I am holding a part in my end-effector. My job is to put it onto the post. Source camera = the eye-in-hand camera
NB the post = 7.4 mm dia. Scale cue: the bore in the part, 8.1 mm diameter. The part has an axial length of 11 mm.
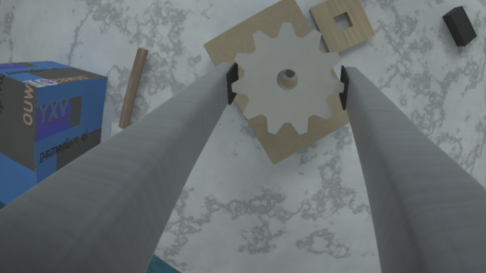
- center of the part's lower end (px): [288, 77]
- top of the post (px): [290, 72]
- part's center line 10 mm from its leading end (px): [287, 79]
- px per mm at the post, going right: 2.3
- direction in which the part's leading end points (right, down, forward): [0.08, -0.14, 0.99]

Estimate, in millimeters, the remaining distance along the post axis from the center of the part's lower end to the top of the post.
Hard to tell from nearly end-on: about 0 to 13 mm. A look from the side would settle it.
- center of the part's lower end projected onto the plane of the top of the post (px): [287, 77]

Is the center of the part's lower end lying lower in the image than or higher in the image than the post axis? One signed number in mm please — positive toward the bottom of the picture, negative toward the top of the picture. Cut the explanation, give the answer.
1.9

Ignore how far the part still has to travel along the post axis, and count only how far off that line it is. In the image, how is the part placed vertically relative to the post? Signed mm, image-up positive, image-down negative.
-1.9 mm

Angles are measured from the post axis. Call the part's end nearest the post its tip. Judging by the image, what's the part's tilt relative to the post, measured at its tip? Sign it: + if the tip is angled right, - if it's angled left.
7°

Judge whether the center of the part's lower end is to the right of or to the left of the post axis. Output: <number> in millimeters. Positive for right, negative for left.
-1.2
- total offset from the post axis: 2.2 mm
